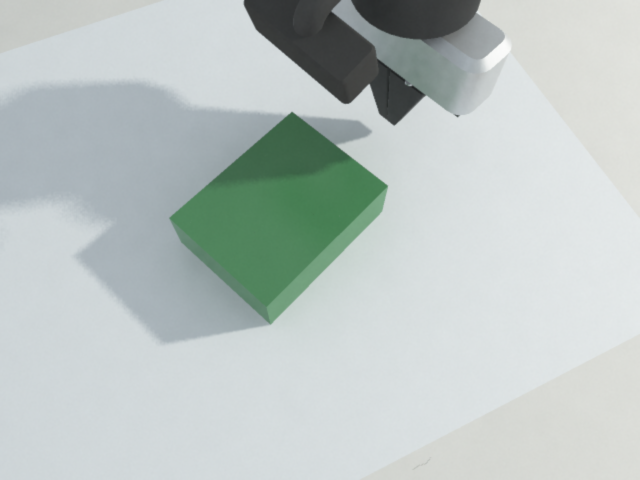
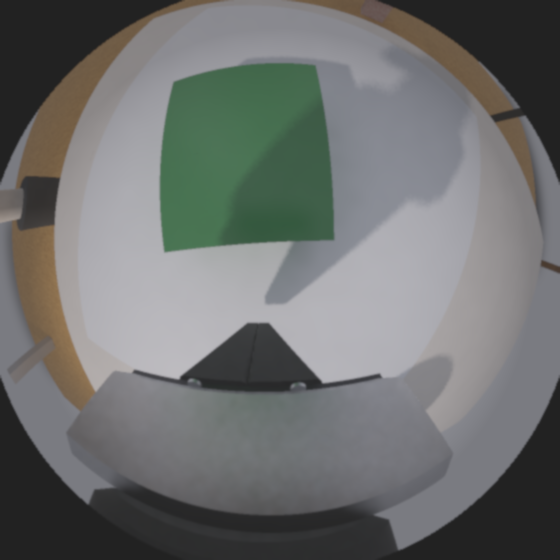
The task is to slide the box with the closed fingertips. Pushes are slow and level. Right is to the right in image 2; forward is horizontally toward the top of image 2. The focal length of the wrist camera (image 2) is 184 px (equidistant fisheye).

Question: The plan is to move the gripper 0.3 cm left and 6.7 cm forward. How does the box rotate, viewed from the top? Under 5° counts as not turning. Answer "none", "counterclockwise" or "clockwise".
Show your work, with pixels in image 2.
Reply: The push goes from (258, 325) to (249, 215).
In image 2, it goes mostly up.
The center of mass is at (244, 147). Projected to the push's height, it's at (245, 152).
The push's line passes through the center of mass.
Pushing up, through the center of mass, slides it with almost no turn.
Answer: none

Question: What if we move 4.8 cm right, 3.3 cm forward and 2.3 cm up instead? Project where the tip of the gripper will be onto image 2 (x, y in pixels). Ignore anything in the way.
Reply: (352, 286)
